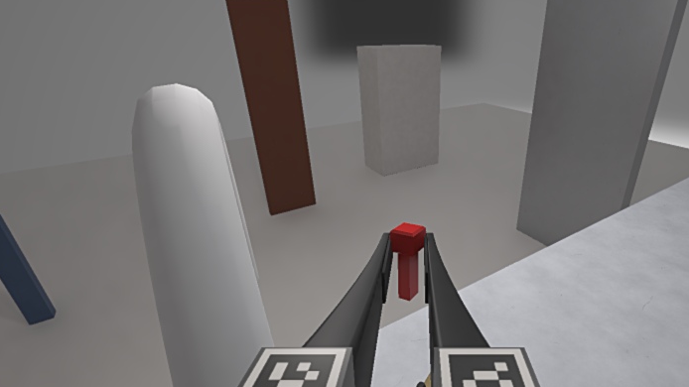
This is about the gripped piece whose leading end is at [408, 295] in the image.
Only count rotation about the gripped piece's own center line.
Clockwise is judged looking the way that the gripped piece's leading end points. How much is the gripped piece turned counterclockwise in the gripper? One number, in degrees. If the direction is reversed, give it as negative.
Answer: -28

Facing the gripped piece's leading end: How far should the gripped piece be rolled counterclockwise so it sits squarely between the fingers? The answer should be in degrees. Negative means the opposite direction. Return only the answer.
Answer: -28

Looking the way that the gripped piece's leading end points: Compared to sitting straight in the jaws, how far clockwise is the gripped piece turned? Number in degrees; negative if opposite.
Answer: 28
